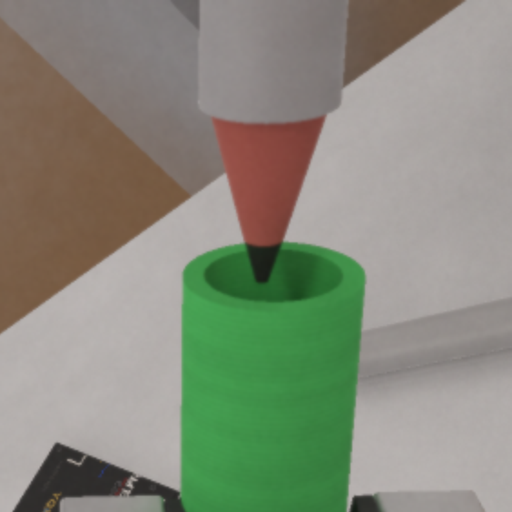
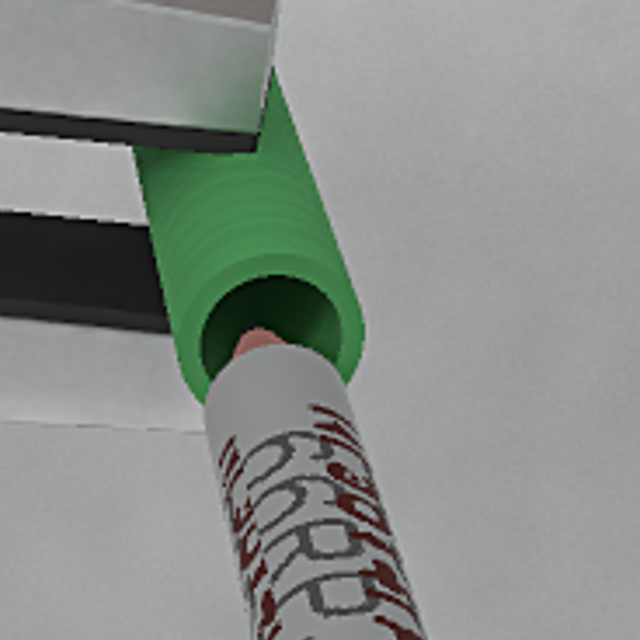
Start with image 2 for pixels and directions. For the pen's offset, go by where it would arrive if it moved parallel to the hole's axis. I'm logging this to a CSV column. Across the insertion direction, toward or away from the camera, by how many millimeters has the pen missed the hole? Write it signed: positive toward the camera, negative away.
1

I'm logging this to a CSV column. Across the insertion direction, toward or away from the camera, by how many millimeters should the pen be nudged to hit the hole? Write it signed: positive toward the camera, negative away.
-1

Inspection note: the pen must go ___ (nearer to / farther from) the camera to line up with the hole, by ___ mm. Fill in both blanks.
Farther from, 1 mm

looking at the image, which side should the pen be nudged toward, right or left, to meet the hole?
right
